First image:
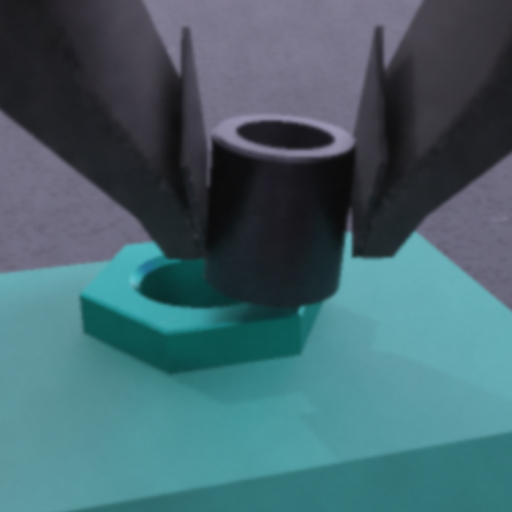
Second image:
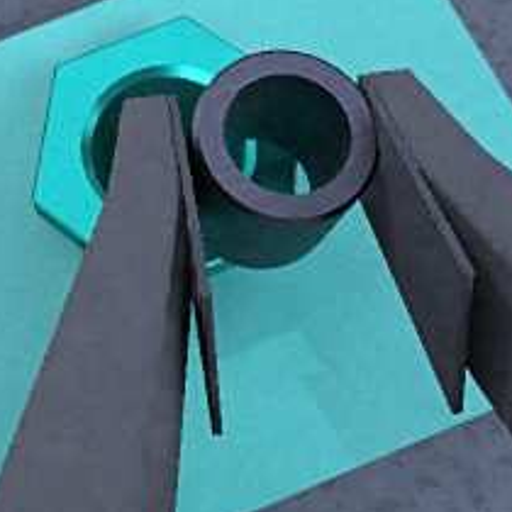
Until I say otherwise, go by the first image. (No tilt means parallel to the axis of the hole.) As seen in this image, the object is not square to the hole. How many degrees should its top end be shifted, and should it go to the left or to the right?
5 degrees, to the left
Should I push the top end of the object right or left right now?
Left
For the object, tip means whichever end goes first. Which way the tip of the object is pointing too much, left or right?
It points too much to the left.
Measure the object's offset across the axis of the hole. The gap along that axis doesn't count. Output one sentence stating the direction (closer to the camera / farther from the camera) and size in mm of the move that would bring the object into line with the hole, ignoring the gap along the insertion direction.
Move it 8 mm farther from the camera.
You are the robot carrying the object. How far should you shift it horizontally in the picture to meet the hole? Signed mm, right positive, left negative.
-9 mm
